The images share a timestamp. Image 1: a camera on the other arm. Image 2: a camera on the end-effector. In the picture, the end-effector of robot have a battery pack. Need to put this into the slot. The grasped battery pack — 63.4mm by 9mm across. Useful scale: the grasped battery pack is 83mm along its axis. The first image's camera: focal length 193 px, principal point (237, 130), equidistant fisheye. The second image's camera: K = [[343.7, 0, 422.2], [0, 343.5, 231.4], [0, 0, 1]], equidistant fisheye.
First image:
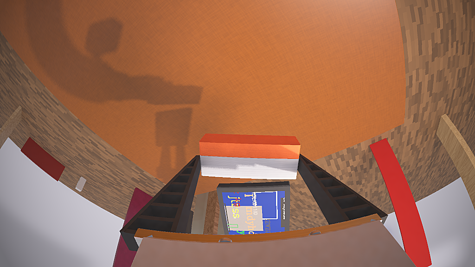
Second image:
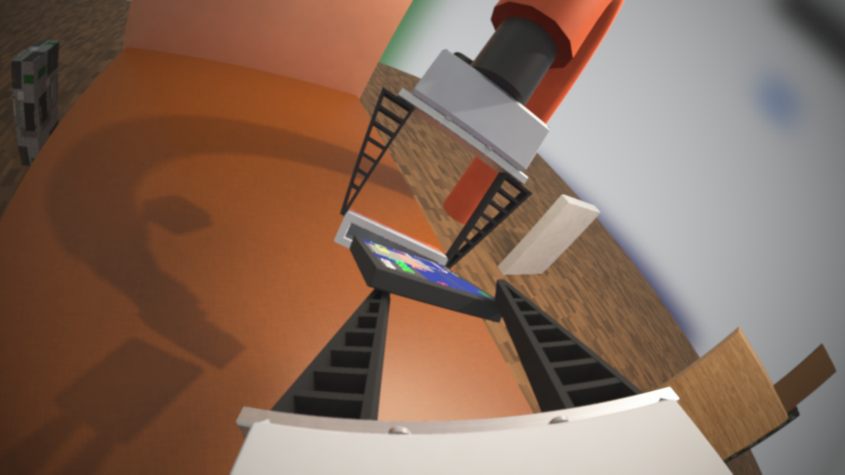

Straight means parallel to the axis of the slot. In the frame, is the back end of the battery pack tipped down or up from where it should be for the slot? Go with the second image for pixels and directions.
up
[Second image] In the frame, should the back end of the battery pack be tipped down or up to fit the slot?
down
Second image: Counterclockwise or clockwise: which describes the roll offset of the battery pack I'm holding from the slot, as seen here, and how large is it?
Counterclockwise, 5°.
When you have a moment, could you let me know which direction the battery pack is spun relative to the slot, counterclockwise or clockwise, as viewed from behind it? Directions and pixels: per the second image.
Counterclockwise
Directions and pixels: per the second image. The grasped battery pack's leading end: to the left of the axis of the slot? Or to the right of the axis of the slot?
Right
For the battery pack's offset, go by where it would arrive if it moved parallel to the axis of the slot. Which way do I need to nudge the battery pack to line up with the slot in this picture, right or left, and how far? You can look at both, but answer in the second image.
Left, 3.3 mm
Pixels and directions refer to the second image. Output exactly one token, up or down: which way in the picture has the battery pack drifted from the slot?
down
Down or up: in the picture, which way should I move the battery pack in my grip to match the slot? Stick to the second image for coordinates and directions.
up
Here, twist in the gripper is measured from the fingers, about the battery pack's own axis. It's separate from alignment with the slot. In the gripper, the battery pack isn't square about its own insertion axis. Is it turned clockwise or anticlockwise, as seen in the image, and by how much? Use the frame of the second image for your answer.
clockwise, 21°
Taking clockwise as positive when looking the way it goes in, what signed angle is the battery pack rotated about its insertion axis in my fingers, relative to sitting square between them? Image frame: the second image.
21°
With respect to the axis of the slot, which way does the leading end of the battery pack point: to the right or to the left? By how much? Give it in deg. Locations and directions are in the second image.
8 deg left
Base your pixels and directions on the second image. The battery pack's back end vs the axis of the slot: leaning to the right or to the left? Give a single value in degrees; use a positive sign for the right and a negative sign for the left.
8
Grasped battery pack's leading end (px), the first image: (252, 184)
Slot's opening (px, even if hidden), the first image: (248, 171)
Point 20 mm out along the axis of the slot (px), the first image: (248, 191)
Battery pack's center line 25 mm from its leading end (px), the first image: (254, 208)
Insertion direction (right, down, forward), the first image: [0.00, -0.96, -0.28]
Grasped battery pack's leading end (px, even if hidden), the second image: (398, 257)
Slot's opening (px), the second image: (391, 250)
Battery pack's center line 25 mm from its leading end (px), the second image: (408, 266)
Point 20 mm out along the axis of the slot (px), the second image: (393, 257)
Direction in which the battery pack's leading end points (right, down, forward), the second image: [-0.29, -0.13, 0.95]
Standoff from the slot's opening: 12.7 mm
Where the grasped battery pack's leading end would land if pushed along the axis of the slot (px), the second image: (396, 252)
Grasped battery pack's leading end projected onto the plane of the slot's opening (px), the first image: (253, 171)
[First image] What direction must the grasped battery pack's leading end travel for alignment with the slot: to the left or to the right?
Left
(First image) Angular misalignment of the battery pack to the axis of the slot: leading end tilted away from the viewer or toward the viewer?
Away
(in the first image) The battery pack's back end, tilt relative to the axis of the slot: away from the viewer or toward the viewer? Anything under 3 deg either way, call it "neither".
Toward
